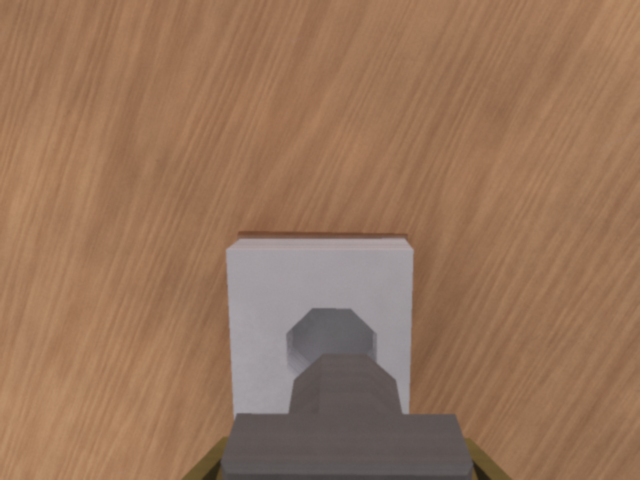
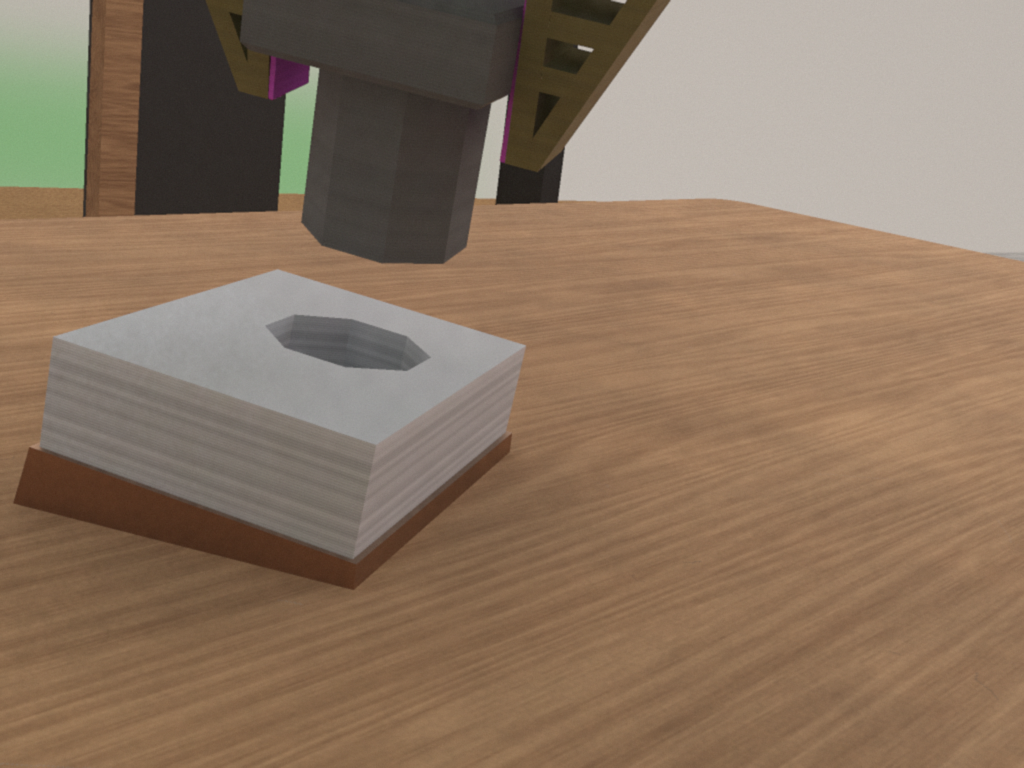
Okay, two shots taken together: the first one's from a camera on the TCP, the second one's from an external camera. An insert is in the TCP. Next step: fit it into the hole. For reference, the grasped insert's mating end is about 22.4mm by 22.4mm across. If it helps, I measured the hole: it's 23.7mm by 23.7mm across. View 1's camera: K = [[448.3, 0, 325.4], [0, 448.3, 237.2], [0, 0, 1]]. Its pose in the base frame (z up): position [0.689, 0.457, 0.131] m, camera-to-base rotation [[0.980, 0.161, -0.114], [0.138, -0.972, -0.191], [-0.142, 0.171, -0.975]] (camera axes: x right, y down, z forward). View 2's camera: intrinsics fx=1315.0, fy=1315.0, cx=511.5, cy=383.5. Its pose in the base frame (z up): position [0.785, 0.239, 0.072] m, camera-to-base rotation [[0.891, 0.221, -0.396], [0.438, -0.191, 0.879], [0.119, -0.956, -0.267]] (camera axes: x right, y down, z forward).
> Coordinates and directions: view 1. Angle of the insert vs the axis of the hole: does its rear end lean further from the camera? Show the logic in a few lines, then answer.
If it were straight, the insert would be seen about 30° from end-on
It's seen about 37° from end-on
Its rear end leans 37 - 30 = 7° further from the camera, so its tip points nearer to the camera
Final answer: yes

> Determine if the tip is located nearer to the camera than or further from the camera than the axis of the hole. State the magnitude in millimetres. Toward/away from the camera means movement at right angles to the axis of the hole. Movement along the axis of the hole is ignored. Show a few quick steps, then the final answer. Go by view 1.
View 1: tip at (344, 397), hole at (331, 351)
View 2: tip at (384, 234), hole at (348, 341)
Let g be the gap along the axis, d the offset away from view 1's camera, and s the offset to the right in view 1
s ≈ 3.4 mm
In view 1 it looks 9.8 mm out along the axis: 0.41 g + 0.91 d - 0.03 s = 9.8
In view 2 it looks 16.3 mm out along the axis: 0.96 g - 0.27 d - 0.11 s = 16.3
Solving: g = 18.1 mm, d = 2.7 mm
Final answer: 2.7 mm further

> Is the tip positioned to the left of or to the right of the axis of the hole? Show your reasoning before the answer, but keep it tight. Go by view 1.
Tip at (344, 397), hole at (331, 351)
Gap along the axis ≈ 18.2 mm
Pushed straight in, it lands at (344, 361)
Its miss has a component of 13.1 px to the right
Scale that way ≈ 3.82 px/mm
Offset = 13.1 / 3.82 = 3.4 mm
Final answer: right
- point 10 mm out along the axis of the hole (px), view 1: (330, 369)
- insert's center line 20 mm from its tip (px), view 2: (404, 100)
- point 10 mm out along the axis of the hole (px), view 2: (360, 279)
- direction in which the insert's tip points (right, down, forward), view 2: [-0.18, 0.89, 0.41]
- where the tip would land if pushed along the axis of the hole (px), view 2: (361, 351)

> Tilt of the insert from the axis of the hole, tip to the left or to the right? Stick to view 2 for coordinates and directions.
right

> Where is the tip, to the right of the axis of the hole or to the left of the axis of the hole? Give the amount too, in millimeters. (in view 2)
2.1 mm right
